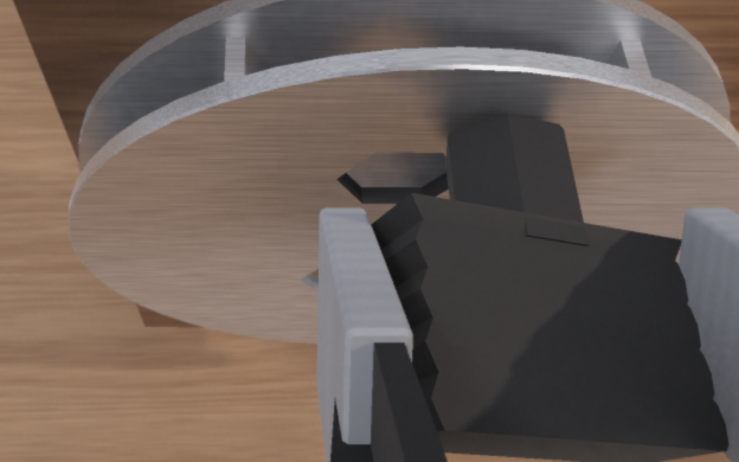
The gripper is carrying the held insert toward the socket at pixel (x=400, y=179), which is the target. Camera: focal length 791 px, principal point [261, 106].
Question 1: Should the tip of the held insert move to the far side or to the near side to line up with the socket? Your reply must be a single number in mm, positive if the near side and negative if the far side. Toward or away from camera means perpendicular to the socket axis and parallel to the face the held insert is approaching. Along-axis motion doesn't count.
-12.3

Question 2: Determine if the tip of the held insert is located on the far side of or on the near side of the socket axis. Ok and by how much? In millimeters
near side, 12.3 mm

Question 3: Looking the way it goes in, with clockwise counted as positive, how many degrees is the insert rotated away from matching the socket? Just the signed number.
+20

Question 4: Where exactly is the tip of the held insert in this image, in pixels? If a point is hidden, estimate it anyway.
[501, 142]

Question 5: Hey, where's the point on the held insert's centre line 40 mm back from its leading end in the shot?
[549, 433]

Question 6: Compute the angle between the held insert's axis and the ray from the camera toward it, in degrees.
63 degrees

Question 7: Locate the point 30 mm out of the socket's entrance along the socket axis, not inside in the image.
[418, 364]

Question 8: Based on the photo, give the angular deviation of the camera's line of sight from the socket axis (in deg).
63 degrees

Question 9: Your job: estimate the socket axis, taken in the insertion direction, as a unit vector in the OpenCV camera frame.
[0.01, -0.84, 0.54]

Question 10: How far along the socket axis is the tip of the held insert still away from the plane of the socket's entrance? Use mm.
2.1 mm

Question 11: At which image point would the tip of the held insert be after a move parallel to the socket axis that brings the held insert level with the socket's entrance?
[499, 130]

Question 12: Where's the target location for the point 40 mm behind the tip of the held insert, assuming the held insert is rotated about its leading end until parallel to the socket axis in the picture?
[553, 432]
